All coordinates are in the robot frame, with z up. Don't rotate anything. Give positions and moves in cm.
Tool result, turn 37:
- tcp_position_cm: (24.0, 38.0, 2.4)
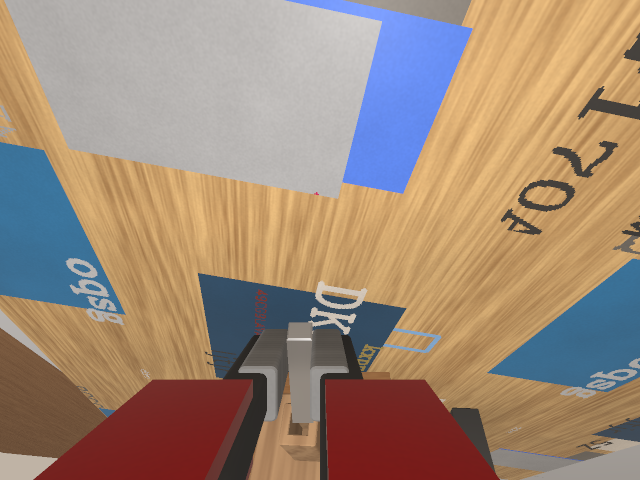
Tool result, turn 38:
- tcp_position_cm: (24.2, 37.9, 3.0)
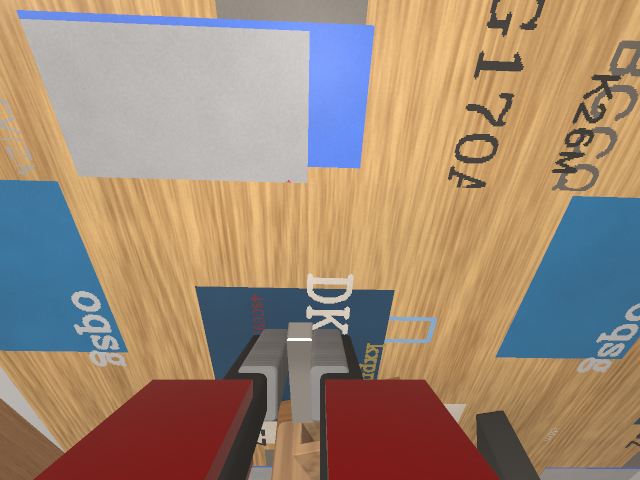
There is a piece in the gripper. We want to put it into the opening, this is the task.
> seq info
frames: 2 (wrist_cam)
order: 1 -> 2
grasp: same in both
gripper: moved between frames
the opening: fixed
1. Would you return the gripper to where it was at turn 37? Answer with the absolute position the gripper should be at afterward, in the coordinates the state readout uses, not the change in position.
(24.0, 38.0, 2.4)
